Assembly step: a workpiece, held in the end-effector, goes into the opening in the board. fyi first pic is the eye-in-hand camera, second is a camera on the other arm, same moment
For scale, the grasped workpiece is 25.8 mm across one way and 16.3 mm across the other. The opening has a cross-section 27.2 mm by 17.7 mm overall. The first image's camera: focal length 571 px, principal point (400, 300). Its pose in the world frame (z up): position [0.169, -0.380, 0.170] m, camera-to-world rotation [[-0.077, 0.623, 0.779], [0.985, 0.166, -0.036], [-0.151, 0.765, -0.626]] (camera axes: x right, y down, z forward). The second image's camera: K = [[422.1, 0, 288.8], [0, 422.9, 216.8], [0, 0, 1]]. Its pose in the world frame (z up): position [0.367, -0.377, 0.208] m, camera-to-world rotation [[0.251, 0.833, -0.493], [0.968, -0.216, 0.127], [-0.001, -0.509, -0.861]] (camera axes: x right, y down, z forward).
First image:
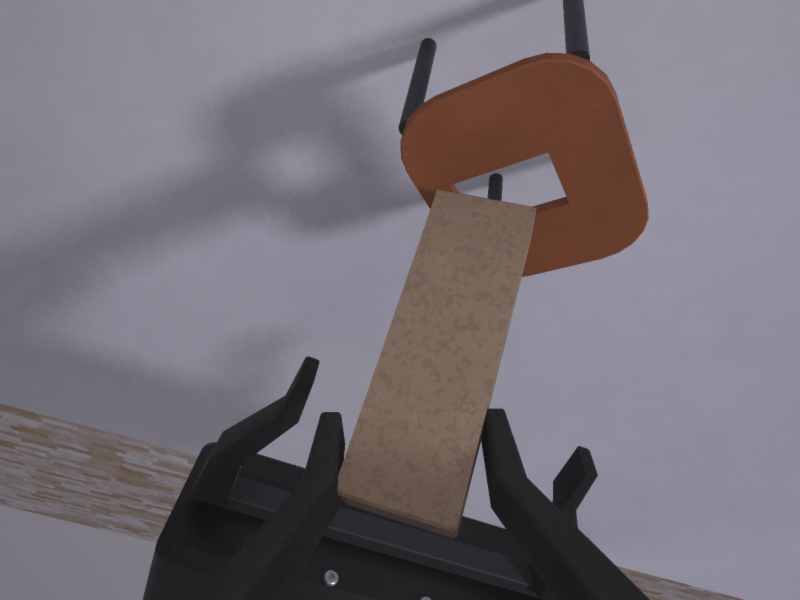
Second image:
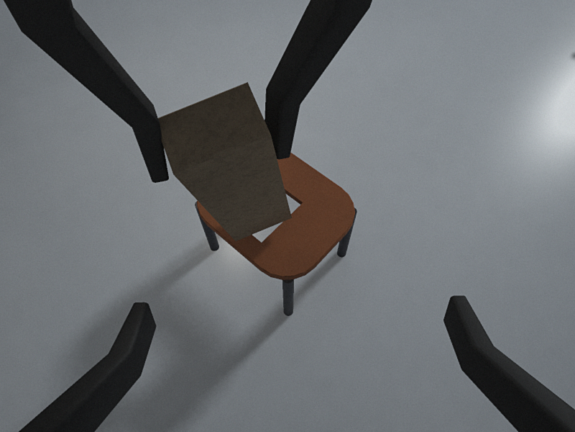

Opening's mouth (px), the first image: (509, 194)
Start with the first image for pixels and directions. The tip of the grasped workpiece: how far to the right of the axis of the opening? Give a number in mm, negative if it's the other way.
-5.9
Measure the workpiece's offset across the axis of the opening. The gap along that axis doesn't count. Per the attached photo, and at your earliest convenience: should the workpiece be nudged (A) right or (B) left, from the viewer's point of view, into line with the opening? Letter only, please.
A
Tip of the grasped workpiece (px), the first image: (485, 215)
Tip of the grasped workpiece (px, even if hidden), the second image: (257, 213)
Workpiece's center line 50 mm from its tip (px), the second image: (234, 169)
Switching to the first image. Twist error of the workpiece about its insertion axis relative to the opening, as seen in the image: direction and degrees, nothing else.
clockwise 27°
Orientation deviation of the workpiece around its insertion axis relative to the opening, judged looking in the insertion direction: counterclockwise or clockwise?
clockwise
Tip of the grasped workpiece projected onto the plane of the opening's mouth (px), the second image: (258, 219)
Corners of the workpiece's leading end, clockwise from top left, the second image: (225, 208), (277, 187), (289, 217), (236, 239)
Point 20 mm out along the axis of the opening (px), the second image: (265, 184)
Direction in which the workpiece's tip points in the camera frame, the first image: [0.30, -0.86, 0.41]
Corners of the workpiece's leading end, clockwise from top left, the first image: (440, 189), (534, 207), (528, 239), (442, 222)
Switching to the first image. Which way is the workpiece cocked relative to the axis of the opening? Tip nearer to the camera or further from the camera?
Nearer
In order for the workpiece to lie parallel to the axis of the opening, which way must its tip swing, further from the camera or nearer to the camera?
Further
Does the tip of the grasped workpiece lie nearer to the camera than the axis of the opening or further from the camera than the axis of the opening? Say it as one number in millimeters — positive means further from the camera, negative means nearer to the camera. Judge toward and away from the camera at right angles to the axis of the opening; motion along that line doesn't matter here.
2.7
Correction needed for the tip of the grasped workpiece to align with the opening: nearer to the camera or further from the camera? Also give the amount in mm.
Nearer, 2.7 mm
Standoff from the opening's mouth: 5.7 mm
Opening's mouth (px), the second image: (268, 210)
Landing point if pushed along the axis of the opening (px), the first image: (486, 201)
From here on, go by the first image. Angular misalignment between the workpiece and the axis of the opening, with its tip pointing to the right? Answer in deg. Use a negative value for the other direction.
10
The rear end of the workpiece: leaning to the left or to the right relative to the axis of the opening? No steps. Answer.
Left
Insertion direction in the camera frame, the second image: [0.00, 0.51, 0.86]
